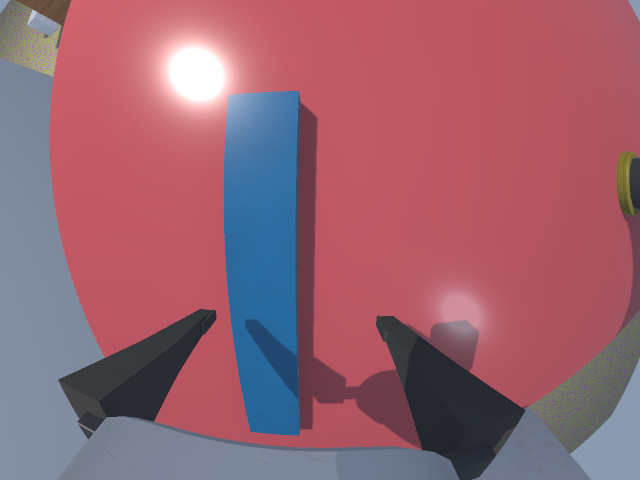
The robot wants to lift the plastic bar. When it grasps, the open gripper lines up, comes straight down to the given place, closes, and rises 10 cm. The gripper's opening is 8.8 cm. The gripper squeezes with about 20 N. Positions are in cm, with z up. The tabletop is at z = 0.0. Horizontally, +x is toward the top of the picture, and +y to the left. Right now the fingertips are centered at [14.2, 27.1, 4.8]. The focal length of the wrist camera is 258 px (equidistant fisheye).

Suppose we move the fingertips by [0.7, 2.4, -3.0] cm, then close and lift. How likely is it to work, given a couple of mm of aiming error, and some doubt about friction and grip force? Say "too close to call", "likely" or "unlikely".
too close to call

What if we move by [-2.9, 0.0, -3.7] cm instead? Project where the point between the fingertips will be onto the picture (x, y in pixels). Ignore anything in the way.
[300, 331]

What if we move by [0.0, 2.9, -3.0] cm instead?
[254, 297]

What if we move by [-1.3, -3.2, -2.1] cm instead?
[349, 321]

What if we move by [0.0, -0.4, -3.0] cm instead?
[304, 298]
